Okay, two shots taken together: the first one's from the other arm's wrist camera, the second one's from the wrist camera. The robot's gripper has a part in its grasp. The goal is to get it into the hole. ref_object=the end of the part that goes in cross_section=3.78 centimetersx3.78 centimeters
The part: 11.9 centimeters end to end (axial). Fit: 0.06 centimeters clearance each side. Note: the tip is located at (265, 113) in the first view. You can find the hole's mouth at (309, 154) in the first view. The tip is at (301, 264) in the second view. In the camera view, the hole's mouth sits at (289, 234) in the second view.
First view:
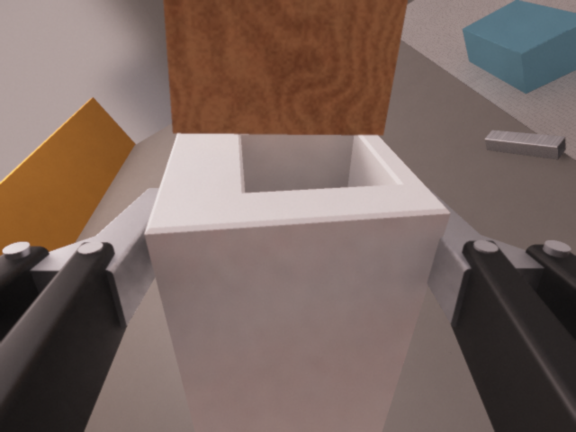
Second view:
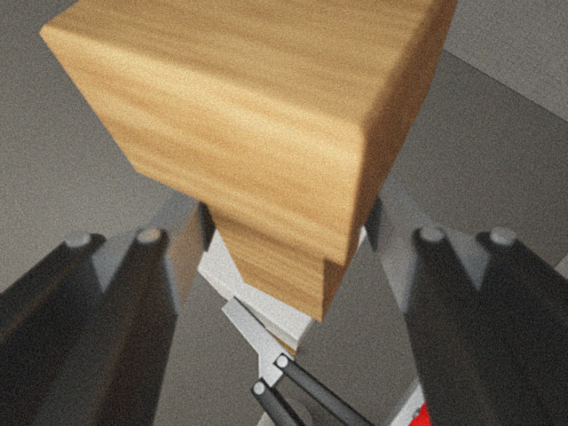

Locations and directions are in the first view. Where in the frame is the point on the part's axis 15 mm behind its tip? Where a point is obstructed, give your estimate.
(268, 38)
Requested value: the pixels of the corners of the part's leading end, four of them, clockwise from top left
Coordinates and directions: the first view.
(176, 97), (317, 102), (383, 135), (172, 133)
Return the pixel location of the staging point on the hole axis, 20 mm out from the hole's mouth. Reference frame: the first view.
(313, 83)
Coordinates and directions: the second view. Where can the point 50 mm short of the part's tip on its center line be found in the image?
(295, 204)
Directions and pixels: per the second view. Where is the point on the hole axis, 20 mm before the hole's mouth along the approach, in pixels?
(288, 219)
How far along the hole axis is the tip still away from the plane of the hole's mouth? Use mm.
17.8 mm
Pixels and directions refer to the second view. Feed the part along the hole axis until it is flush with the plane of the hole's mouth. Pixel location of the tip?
(300, 274)
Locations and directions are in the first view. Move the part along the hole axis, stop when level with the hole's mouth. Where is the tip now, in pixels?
(266, 184)
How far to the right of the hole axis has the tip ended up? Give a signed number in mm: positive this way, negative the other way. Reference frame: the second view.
6.6
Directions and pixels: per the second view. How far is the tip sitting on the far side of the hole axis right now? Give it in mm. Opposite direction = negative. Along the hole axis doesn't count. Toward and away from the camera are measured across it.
-20.9
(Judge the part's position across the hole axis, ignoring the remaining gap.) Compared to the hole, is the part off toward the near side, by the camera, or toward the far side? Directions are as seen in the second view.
Toward the near side, 20.9 mm.
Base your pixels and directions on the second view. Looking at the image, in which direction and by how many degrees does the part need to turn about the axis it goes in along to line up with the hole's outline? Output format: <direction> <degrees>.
clockwise 7
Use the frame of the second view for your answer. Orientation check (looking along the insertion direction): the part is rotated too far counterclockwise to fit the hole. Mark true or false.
True
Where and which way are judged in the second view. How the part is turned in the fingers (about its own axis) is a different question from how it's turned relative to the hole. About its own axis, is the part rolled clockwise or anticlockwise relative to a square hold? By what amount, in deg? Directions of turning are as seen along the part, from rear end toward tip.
Clockwise, 29 degrees
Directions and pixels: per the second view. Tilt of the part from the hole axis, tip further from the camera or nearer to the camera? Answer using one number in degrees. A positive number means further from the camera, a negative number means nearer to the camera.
-7
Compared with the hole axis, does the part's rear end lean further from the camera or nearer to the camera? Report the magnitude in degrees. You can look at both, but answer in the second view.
Further, 7 degrees
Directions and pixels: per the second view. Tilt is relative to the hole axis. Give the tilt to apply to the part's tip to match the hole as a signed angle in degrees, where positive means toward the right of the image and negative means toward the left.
-4°
